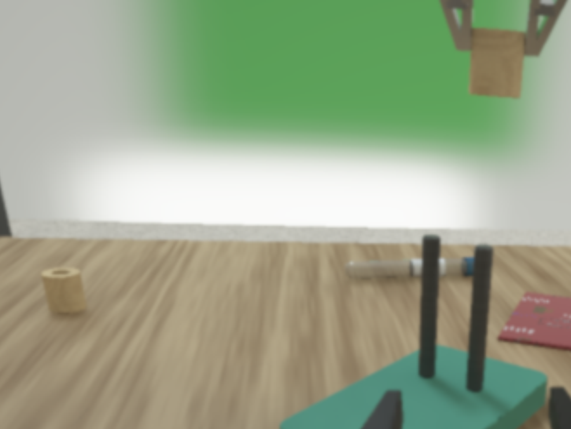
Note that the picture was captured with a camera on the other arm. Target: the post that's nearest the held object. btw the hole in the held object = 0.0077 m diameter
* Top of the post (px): (484,245)
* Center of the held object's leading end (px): (494,95)
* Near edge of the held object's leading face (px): (494,96)
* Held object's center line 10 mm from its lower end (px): (497,58)
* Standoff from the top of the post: 44.7 mm
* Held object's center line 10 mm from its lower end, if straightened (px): (497,58)
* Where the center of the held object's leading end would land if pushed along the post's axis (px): (484,246)

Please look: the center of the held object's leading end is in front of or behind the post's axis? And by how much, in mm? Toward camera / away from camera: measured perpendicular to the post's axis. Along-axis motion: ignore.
Can't tell exactly from this view: somewhere between 3.0 mm in front and 8.0 mm behind. A closer look or another angle would help.
